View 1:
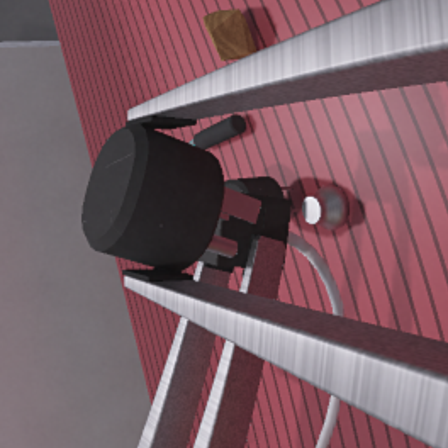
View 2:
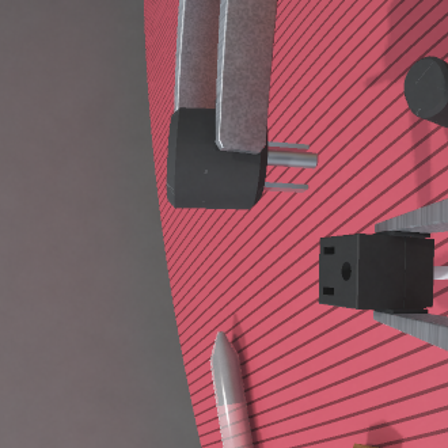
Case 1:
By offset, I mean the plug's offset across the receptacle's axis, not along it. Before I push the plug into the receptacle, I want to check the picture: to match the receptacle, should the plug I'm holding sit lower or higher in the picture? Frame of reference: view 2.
lower
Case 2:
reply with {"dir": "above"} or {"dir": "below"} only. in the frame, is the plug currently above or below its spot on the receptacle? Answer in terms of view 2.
{"dir": "above"}
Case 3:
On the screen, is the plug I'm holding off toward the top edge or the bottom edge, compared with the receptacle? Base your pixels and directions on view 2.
top
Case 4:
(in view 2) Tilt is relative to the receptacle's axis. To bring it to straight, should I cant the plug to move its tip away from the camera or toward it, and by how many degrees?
Tip away from the camera, 11°
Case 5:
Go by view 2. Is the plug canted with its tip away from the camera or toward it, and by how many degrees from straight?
Tip toward the camera, 11°
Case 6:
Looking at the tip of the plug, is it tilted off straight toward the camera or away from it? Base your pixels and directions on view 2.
Toward
